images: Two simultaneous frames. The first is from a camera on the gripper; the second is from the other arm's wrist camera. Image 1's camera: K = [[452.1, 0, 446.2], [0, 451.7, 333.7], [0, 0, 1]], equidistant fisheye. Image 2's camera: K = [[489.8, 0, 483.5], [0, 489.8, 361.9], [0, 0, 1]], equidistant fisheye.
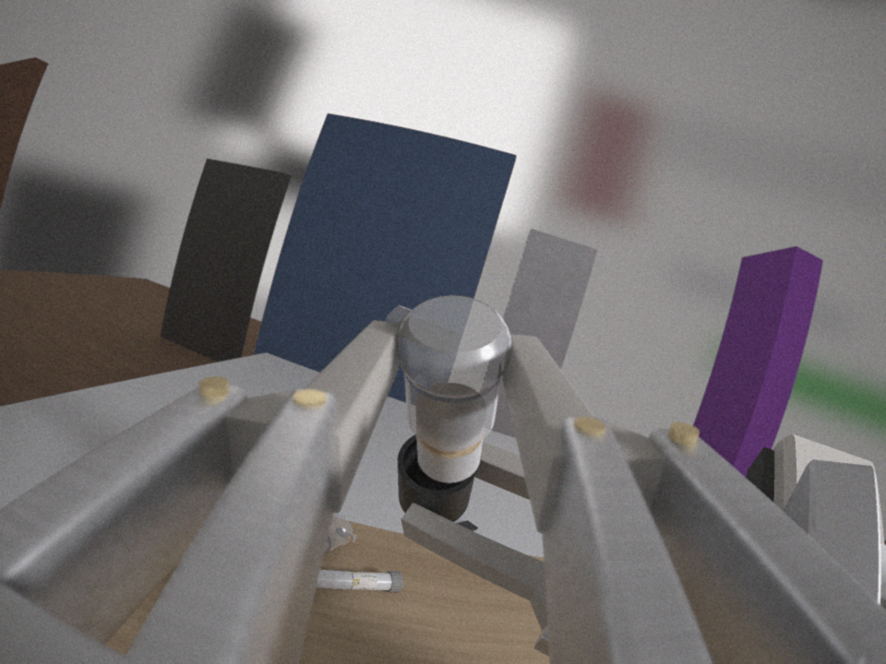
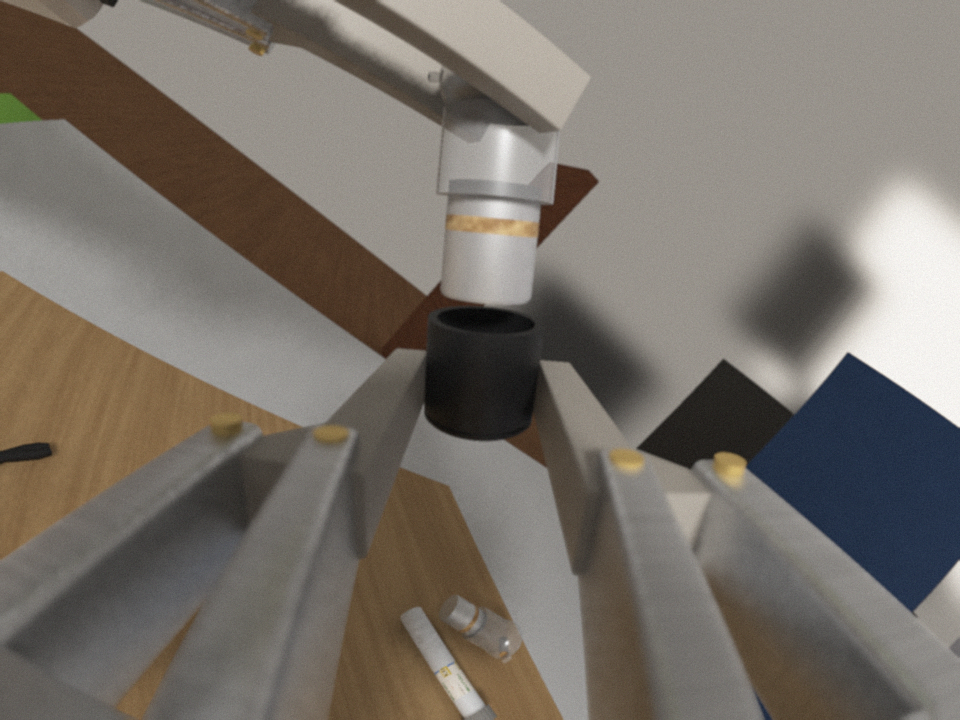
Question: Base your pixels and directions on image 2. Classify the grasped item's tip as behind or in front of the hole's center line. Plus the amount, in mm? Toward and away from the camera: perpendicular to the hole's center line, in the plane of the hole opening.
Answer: In front, 4.3 mm

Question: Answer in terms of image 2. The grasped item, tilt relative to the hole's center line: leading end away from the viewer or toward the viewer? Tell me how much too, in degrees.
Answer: Toward, 3 degrees

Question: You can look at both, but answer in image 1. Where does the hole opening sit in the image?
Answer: [437, 461]

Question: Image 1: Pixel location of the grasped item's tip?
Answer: [448, 457]

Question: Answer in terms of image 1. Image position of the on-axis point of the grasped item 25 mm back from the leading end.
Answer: [451, 406]

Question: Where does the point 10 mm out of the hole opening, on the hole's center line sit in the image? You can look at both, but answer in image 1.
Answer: [438, 444]

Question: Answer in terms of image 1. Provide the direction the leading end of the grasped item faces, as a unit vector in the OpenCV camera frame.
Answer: [-0.02, 0.78, 0.63]

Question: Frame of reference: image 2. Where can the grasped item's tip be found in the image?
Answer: [485, 296]

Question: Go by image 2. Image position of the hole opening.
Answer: [486, 319]

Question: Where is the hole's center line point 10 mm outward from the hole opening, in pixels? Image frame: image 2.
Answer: [489, 276]

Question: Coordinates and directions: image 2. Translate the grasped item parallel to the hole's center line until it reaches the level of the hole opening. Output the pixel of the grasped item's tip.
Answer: [483, 324]

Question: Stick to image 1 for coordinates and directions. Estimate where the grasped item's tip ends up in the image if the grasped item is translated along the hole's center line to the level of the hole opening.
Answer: [447, 468]

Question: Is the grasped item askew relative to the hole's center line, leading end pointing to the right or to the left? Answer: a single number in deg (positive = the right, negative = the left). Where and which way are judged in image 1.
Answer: 3

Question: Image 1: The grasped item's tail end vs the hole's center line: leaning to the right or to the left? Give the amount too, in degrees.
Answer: Left, 3 degrees

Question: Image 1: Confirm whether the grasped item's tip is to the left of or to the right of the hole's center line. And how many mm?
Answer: Right, 3.6 mm

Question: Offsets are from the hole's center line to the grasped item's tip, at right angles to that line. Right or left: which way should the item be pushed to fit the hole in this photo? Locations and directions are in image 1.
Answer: It should be pushed to the left.
